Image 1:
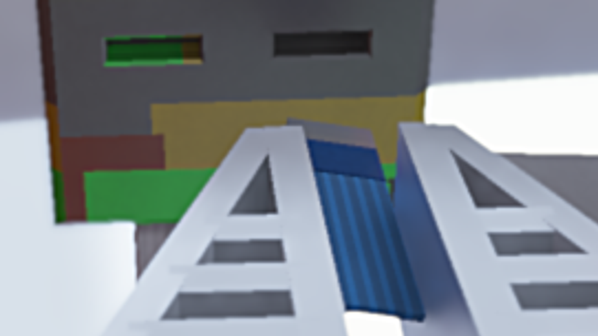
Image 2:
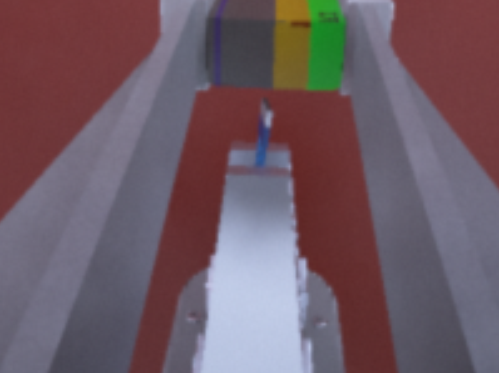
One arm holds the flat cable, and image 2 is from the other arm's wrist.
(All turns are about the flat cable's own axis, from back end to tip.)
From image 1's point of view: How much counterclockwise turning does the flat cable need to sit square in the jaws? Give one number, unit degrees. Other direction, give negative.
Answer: +11

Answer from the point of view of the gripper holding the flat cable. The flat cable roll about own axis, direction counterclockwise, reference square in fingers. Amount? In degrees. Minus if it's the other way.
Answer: -11
